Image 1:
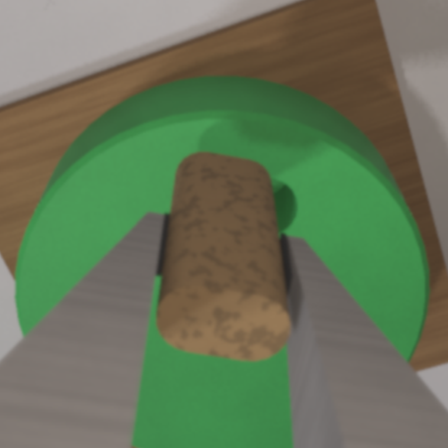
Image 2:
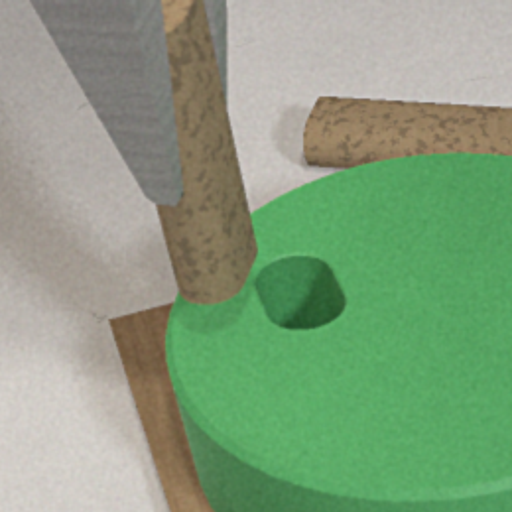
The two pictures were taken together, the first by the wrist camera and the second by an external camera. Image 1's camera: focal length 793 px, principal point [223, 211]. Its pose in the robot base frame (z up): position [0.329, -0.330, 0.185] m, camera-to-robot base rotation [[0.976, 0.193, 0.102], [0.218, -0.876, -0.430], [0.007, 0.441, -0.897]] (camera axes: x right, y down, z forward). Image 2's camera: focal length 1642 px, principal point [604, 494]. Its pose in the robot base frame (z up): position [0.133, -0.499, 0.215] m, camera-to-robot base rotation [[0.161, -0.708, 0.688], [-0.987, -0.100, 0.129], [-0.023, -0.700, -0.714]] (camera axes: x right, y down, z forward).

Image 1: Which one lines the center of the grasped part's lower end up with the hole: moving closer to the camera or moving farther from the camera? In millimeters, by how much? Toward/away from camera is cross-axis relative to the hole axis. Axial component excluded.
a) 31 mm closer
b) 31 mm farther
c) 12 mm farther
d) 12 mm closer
c
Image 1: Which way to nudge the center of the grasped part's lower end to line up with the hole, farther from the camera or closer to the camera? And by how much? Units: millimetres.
farther, 12 mm
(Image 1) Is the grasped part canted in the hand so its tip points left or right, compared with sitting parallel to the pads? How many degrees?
0.0 deg
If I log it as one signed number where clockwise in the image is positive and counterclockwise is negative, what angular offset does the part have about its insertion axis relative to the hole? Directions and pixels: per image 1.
30.4°
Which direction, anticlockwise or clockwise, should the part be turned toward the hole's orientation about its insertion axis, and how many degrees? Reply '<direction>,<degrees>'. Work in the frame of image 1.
anticlockwise,30.4
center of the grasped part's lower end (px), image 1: [223, 181]
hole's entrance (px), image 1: [247, 214]
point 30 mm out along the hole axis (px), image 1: [253, 287]
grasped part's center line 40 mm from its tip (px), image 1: [223, 287]
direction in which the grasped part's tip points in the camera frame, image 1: [0.00, -0.44, 0.90]
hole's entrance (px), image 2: [299, 290]
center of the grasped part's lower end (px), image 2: [218, 268]
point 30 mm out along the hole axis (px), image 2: [271, 147]
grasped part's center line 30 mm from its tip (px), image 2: [182, 119]
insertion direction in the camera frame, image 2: [0.02, 0.70, 0.71]
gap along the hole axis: 10 mm
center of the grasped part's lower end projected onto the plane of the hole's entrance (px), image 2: [228, 312]
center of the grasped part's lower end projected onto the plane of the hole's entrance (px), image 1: [223, 162]
